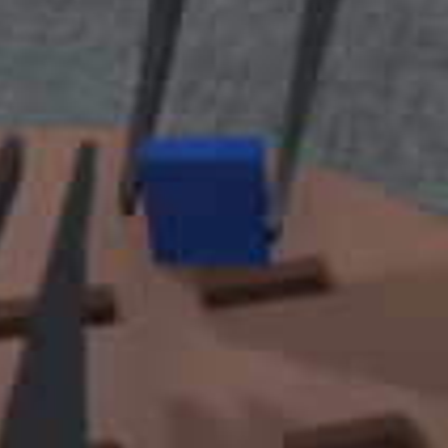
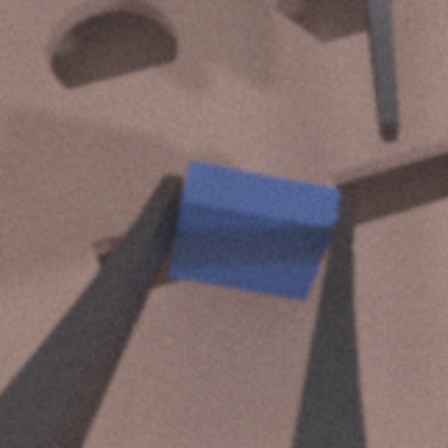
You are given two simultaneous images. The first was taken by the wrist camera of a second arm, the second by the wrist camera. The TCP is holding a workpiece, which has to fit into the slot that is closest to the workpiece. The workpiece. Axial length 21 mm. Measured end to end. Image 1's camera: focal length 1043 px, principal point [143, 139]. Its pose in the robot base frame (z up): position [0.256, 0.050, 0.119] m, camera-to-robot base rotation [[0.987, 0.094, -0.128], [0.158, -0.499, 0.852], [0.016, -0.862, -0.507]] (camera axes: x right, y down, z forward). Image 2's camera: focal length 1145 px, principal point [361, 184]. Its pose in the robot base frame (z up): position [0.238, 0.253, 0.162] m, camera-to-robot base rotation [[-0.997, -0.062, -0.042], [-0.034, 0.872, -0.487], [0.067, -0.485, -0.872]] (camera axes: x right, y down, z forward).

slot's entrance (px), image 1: [266, 282]
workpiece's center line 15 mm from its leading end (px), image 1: [203, 178]

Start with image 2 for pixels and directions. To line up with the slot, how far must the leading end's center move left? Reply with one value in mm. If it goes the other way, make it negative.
8.0

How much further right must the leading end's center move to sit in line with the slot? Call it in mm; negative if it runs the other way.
-8.0
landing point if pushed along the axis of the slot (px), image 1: [213, 262]

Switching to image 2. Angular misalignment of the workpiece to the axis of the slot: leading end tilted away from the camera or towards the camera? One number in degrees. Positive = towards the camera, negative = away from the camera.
2

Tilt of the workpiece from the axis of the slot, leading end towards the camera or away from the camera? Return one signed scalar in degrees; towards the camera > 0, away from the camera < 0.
2
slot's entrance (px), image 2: [180, 248]
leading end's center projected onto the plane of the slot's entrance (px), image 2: [241, 276]

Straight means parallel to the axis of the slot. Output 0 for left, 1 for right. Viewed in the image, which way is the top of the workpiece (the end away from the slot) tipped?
1

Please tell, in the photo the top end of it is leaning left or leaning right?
right

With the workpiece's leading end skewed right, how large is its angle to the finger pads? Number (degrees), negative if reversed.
-11
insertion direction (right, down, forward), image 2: [-0.07, 0.48, 0.87]
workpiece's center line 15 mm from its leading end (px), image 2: [256, 217]
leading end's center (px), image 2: [241, 271]

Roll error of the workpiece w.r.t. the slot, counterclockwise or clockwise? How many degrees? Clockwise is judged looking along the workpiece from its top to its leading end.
26 degrees clockwise

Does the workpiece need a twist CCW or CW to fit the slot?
It needs a 26° twist CCW.
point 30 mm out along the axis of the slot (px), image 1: [282, 117]
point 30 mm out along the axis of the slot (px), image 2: [161, 137]
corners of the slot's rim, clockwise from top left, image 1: [190, 273], [321, 255], [344, 291], [207, 311]
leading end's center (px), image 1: [213, 253]

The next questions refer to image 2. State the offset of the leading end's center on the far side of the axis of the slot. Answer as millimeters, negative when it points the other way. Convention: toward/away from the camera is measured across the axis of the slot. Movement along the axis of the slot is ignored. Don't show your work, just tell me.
-5.4

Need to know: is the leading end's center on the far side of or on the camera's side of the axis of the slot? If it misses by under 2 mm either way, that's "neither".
camera's side

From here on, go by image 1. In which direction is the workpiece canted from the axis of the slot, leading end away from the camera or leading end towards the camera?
away

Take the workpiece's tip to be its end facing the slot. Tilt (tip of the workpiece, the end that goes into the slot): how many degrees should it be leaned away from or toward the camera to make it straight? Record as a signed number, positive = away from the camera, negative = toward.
-3°

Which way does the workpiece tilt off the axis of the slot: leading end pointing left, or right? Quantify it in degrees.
9 degrees right

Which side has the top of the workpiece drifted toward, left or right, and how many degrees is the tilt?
Left, 9°
